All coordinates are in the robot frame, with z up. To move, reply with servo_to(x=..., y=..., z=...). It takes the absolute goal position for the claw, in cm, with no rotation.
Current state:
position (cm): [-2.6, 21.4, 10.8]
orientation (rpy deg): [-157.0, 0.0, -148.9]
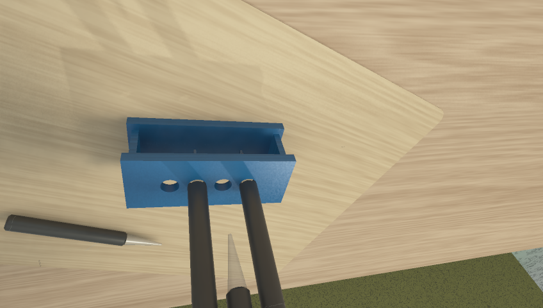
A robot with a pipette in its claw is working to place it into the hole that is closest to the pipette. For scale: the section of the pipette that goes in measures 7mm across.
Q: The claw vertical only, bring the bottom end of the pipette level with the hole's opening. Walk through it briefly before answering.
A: Now at [-2.6, 21.4, 10.8]
Move by [0.0, 0.0, -2.6]
x: -2.6 + 0.0 = -2.6
y: 21.4 + 0.0 = 21.4
z: 10.8 - 2.6 = 8.2
=> servo_to(x=-2.6, y=21.4, z=8.2)
